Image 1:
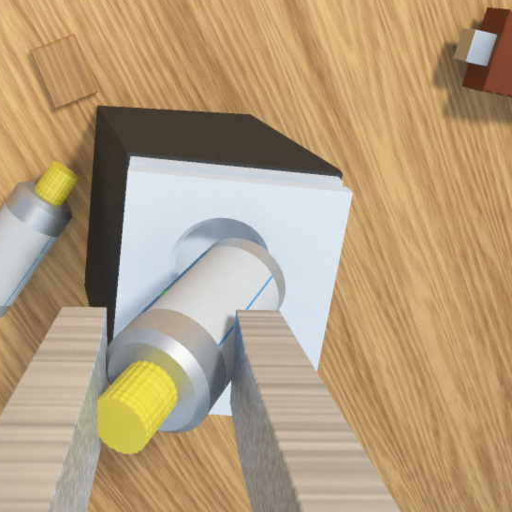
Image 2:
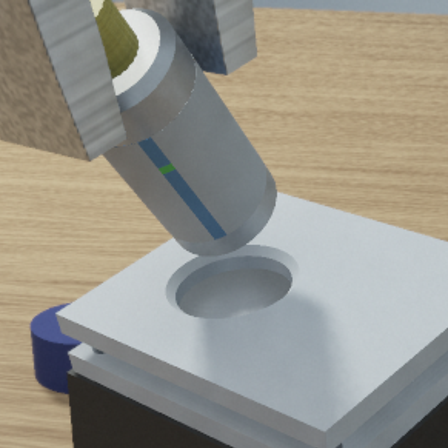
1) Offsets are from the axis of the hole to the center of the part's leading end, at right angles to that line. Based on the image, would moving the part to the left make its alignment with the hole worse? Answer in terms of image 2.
No
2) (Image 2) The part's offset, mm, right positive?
1.8 mm
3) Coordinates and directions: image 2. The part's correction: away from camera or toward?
Toward the camera.
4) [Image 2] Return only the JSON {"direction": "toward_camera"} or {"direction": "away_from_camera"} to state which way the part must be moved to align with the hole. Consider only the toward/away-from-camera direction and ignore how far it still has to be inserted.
{"direction": "toward_camera"}
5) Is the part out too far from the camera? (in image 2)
Yes
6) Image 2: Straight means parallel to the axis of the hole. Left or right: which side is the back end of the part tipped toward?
Left
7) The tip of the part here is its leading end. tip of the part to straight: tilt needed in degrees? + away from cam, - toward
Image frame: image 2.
-23°
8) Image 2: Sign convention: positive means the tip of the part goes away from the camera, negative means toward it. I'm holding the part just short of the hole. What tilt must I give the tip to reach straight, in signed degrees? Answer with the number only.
-23
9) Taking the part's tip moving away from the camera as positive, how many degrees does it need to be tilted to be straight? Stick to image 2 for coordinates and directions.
-23°
